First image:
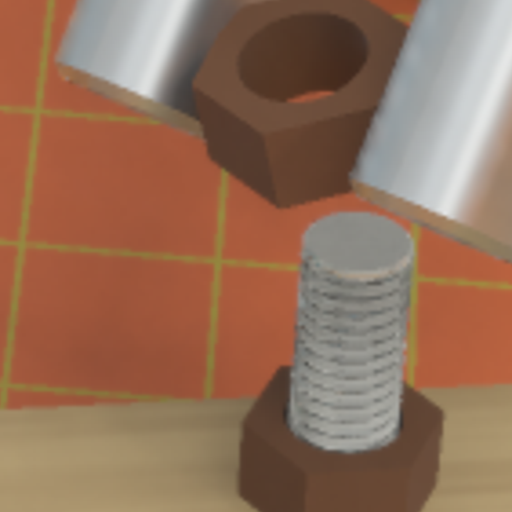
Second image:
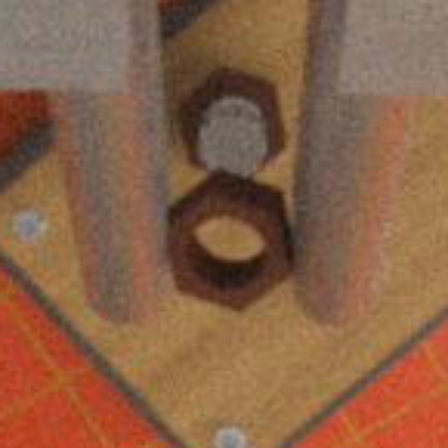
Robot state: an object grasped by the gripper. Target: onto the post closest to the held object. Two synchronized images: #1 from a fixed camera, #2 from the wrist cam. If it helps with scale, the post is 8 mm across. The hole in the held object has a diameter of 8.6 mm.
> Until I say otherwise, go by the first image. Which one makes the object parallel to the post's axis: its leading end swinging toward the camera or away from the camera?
Toward
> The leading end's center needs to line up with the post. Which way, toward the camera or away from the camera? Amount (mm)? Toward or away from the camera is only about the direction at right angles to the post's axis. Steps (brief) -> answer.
Leading end at (318, 135), post at (358, 240)
Gap along the axis ≈ 11.9 mm
Pushed straight on, it lands at (307, 286)
Its miss has a component of 49.8 px toward the camera
Scale that way ≈ 8.28 px/mm
Offset = 49.8 / 8.28 = 6.0 mm
Answer: Away, 6.0 mm
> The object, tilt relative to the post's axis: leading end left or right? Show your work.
Leading end at (318, 135)
10 mm back along its center line: (294, 18)
If it were straight, that would be at (328, 2)
The difference has a component of 32.4 px left
At about 15.56 px/mm, that's 32.4 / 15.56 = 2.1 mm
Its tail end leans asin(2.1 / 10) = 12° that way, so its leading end points right
Answer: Right
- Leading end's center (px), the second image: (232, 226)
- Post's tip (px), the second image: (232, 147)
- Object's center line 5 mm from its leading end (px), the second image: (228, 246)
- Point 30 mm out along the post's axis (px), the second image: (232, 197)
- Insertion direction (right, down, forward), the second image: [-0.03, -0.25, 0.97]
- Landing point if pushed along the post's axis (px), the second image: (233, 204)
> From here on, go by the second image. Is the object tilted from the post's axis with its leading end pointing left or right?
Right
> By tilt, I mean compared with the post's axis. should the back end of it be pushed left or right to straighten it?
right
